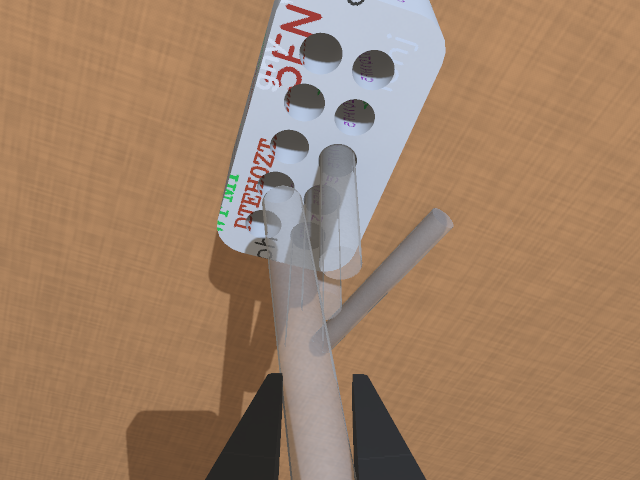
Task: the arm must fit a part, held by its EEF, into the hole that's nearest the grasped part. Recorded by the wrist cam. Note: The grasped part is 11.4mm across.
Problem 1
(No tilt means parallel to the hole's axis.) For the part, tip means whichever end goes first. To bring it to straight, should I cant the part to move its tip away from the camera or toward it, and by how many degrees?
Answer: Tip toward the camera, 2.1°

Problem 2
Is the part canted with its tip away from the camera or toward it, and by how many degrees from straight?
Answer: Tip away from the camera, 2.1°

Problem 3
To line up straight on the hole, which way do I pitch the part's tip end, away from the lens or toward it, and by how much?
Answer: Toward the lens, 2.1°

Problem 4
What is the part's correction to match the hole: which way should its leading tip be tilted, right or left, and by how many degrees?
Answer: Right, 7.6 degrees

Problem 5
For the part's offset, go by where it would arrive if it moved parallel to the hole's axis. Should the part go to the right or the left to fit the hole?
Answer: It should go to the right.
